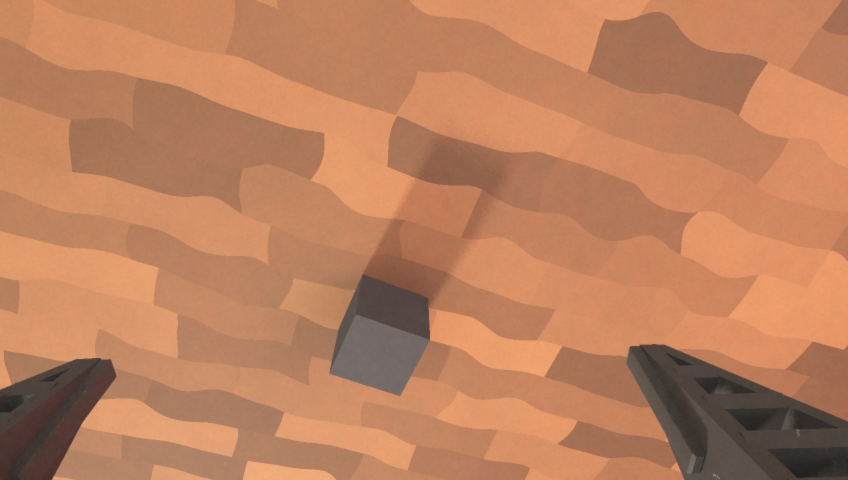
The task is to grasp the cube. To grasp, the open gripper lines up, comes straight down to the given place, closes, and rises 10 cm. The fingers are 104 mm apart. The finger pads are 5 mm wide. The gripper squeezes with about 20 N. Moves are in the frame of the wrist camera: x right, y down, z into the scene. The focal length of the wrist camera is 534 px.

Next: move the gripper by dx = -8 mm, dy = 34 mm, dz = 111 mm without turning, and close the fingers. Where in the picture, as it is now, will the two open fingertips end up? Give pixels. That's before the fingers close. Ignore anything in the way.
(253, 386) and (506, 379)

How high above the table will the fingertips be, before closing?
19 mm

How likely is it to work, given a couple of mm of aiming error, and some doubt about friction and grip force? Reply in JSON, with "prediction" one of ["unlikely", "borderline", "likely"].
{"prediction": "unlikely"}

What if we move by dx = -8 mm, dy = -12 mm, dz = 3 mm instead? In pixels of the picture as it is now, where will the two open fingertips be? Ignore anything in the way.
(86, 304) and (585, 292)

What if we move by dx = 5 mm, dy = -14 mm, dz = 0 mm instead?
(137, 298) and (649, 286)
